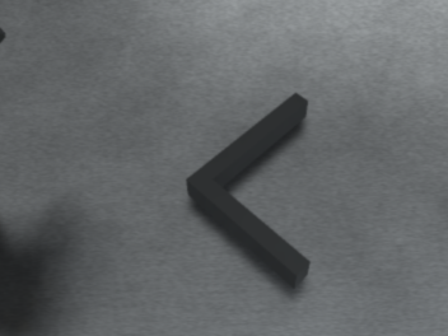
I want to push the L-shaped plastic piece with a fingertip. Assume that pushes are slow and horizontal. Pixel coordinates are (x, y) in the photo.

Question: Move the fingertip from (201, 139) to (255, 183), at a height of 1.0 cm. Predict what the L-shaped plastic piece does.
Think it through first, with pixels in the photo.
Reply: In the photo, it goes mostly right.
The center of mass is at (251, 179).
The push's line passes through the center of mass.
Pushing right, through the center of mass, slides it with almost no turn.
Answer: It slides along with almost no turn.
